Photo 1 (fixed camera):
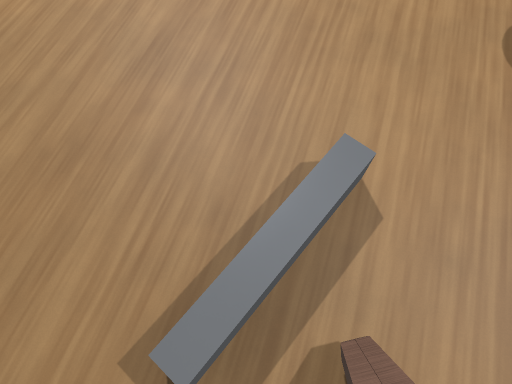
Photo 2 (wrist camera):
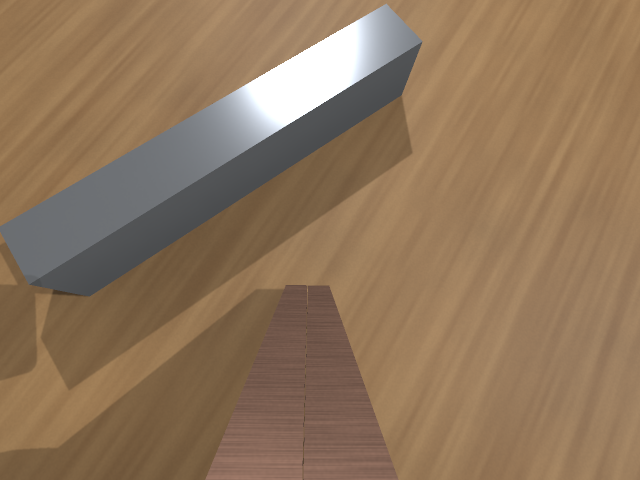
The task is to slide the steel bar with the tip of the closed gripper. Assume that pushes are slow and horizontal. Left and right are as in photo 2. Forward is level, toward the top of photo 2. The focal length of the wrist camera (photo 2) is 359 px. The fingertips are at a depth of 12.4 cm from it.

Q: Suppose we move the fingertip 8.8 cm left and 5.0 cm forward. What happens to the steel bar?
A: It slides, and turns clockwise by about 30° (seen from above).

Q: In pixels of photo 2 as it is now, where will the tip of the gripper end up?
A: (72, 159)

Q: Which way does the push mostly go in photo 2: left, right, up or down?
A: left

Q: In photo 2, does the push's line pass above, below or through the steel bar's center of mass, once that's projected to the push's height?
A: Below it
